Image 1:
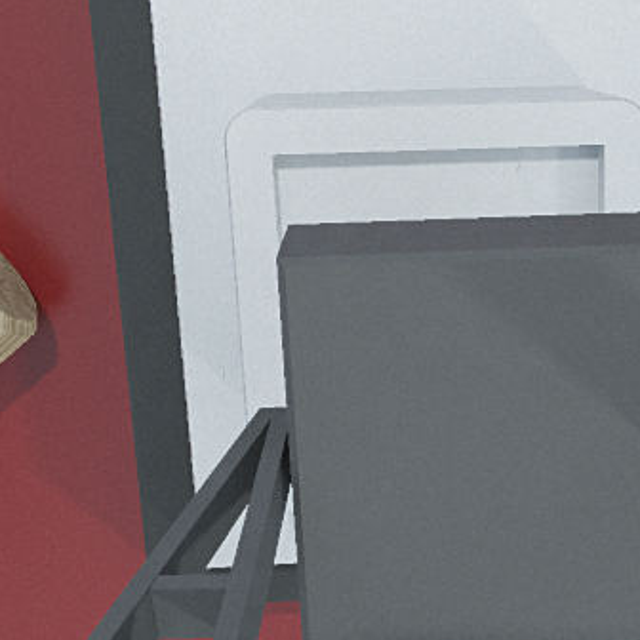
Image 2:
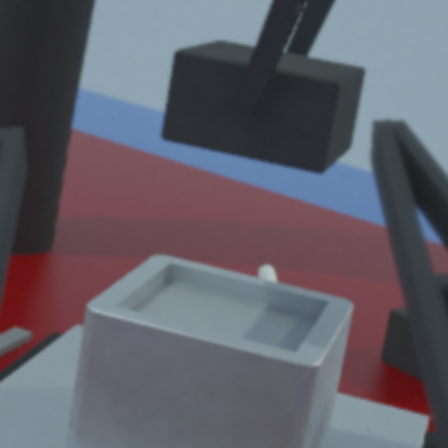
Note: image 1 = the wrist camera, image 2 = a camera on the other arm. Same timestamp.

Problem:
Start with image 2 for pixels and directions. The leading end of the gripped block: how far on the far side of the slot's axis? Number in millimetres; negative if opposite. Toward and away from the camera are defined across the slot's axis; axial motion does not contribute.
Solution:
+1

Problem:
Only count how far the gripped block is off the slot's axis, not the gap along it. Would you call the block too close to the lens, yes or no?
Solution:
No

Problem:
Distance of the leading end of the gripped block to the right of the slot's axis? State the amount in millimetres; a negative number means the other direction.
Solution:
+1
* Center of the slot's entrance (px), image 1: (445, 313)
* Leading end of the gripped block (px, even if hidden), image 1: (482, 397)
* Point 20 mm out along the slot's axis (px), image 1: (454, 344)
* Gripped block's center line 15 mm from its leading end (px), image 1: (495, 435)
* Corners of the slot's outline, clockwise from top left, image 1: (271, 154), (604, 144), (603, 457), (293, 473)
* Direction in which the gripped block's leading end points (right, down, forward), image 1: [-0.09, -0.28, 0.96]
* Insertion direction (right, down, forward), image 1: [-0.09, -0.28, 0.96]
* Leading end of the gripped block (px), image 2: (259, 145)
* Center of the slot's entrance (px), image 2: (227, 303)
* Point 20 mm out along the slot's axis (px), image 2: (240, 232)
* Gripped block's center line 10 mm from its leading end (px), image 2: (266, 108)
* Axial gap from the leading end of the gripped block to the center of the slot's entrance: 44 mm
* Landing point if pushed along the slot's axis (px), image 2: (232, 302)
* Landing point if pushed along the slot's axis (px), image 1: (456, 318)
